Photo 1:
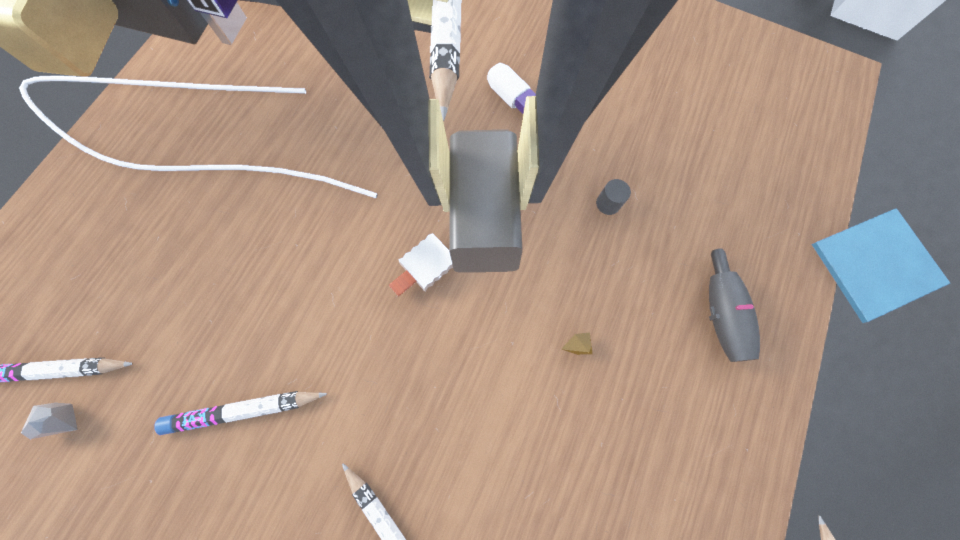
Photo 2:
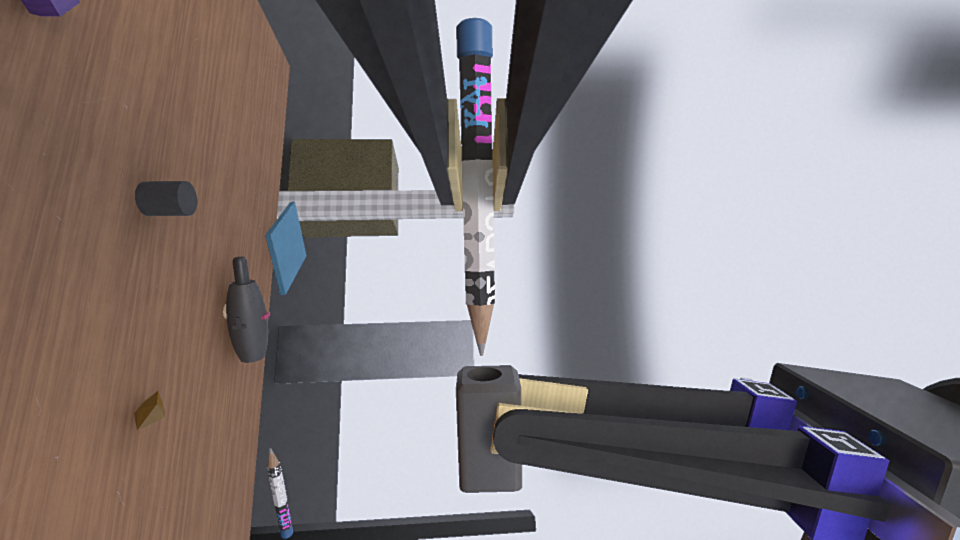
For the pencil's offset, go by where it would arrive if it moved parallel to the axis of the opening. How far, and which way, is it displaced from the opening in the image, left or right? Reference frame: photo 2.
0.8 mm left
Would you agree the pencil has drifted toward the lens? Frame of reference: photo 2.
Yes
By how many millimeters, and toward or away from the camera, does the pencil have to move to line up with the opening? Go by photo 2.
13.9 mm away from the camera.
